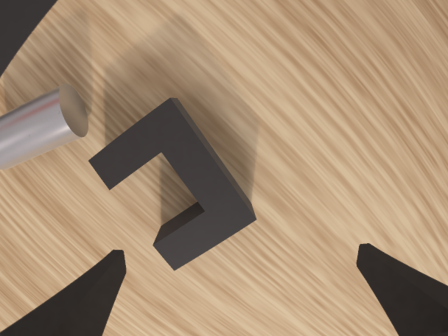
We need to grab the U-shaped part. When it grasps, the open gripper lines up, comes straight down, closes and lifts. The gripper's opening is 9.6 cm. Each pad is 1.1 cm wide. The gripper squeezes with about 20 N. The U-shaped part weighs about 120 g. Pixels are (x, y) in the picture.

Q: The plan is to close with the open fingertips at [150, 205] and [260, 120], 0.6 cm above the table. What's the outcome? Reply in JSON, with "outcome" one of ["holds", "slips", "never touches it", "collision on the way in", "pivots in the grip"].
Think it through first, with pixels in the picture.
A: Way in: clear.
The fingers overlap it by 2.7 cm from their tips.
Width at the pads: 2.3 cm
Once gripped, the pads press on it head-on.
Weight: about 120 g
Center of mass: [181, 179], 1.5 cm horizontally from the middle of where it's gripped
The pads can hold that.
Answer: {"outcome": "holds"}
